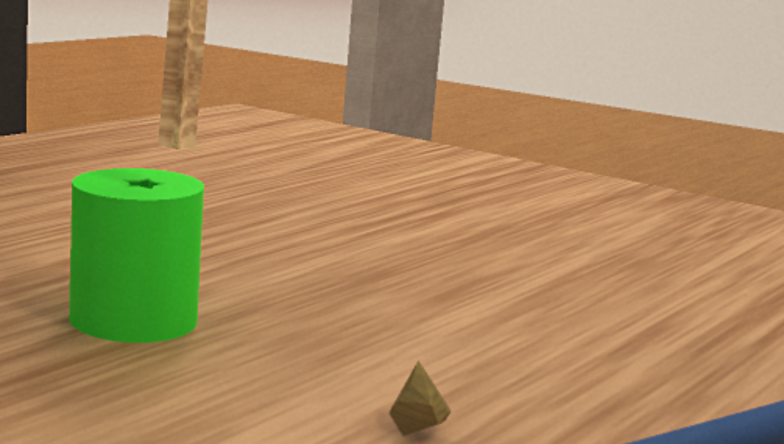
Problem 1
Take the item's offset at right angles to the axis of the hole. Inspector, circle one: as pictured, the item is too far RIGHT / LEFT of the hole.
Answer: Right

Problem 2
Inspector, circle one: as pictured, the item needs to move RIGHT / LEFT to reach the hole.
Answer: Left

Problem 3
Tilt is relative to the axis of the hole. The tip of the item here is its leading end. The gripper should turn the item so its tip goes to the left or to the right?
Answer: So the tip goes to the right.

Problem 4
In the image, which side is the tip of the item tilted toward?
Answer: Left

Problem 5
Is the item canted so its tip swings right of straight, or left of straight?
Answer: Left

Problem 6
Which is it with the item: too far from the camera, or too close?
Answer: Too close to the camera, 9 mm.

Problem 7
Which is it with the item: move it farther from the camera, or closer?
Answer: Move it farther from the camera, 9 mm.
